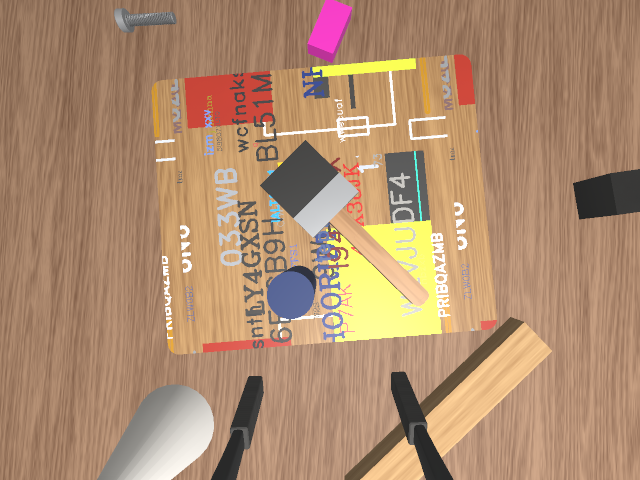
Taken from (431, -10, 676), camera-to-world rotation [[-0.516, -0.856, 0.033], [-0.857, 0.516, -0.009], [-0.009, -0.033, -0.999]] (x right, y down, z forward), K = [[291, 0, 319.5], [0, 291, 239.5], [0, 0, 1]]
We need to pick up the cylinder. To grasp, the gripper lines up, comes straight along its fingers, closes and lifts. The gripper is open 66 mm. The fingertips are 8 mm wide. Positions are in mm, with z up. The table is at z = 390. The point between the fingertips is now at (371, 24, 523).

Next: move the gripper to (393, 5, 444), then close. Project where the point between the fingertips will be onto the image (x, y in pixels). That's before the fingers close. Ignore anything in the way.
(331, 300)

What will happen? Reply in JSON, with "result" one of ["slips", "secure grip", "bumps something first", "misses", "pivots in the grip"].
{"result": "bumps something first"}

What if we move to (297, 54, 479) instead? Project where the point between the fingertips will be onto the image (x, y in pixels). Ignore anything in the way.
(345, 473)

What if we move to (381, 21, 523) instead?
(323, 363)

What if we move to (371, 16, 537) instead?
(342, 386)

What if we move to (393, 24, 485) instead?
(308, 326)

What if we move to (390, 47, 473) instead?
(284, 343)

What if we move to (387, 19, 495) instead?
(319, 335)

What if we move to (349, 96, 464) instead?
(255, 424)

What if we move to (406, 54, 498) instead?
(255, 339)
